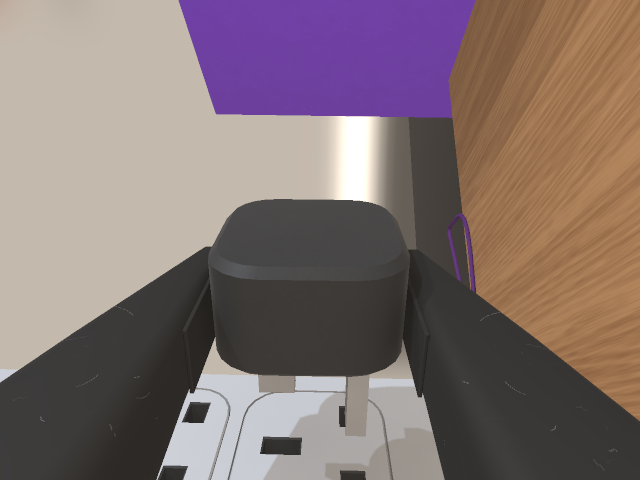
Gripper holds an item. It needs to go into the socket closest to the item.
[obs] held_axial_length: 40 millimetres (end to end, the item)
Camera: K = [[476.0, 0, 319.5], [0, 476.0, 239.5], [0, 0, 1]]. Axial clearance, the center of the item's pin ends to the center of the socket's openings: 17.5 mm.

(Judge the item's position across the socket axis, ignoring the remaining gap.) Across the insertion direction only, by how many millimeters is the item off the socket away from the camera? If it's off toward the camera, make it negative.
-1 mm
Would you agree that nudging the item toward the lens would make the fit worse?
Yes
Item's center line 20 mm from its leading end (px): (310, 314)
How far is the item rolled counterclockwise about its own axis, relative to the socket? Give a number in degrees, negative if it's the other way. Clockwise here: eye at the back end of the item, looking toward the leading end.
+0.7
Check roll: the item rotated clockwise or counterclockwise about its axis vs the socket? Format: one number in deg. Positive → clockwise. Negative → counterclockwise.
-0.7
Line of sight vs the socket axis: 46.5 deg
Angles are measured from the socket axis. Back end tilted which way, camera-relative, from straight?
Toward the camera.
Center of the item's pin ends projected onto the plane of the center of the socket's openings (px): (310, 449)
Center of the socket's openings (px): (312, 446)
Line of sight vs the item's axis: 48.7 deg
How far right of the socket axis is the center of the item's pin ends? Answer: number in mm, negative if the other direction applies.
-1
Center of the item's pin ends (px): (310, 388)
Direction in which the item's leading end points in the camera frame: [-0.01, 0.91, 0.41]
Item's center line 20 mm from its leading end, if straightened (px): (311, 311)
